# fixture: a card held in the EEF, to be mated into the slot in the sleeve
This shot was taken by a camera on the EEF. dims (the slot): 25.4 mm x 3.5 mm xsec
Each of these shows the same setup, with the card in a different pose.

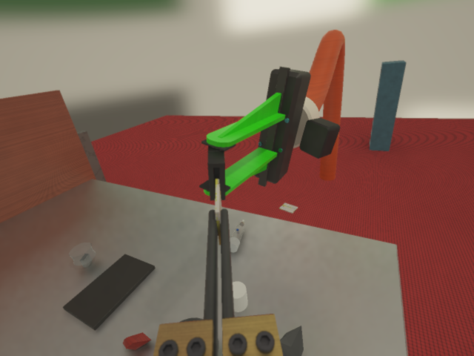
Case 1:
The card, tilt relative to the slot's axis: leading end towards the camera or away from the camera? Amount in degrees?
away, 8 degrees
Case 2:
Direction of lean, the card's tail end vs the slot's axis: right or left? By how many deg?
left, 1 degree
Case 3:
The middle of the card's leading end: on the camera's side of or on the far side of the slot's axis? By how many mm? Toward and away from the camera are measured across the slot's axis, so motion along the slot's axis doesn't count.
far side, 2.0 mm
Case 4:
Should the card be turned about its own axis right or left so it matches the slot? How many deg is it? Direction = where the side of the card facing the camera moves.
right, 3 degrees
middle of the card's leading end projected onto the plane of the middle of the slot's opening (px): [218, 185]
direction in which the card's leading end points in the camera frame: [-0.06, -0.51, 0.86]

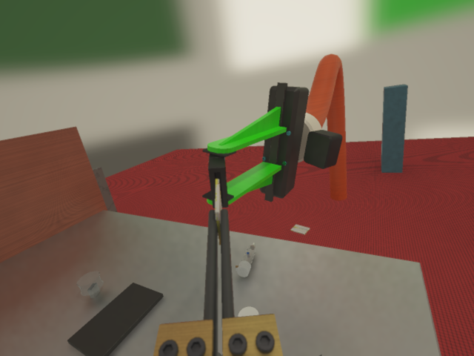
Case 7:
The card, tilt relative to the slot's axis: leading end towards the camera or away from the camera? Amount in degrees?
0 degrees
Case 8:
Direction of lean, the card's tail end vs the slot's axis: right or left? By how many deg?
0 degrees
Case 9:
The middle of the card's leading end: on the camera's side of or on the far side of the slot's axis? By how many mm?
0.0 mm
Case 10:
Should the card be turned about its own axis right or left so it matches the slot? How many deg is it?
0 degrees
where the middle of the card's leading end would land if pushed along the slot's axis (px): [218, 189]
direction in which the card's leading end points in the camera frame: [-0.06, -0.51, 0.86]

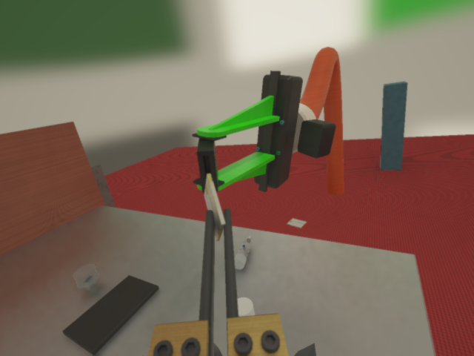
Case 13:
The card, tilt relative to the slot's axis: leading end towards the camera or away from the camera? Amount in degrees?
towards, 24 degrees
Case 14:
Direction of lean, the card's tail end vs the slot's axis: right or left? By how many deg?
right, 16 degrees
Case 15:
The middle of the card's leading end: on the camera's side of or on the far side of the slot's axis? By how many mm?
camera's side, 0.1 mm
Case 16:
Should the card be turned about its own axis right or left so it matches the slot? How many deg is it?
left, 9 degrees
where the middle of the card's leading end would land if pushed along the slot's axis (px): [207, 172]
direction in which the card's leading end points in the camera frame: [-0.29, -0.80, 0.52]
